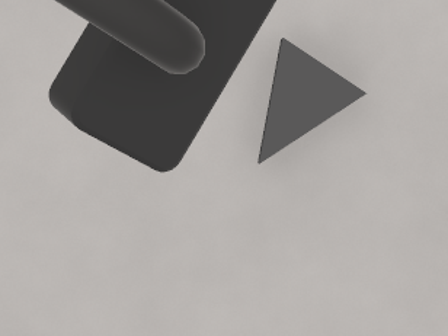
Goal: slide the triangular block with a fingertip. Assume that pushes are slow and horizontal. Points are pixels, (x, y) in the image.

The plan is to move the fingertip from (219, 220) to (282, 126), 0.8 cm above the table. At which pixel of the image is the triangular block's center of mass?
(301, 98)

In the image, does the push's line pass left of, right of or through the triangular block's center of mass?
Through it

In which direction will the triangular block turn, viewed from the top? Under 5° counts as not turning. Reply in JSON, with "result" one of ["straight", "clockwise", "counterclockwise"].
{"result": "straight"}
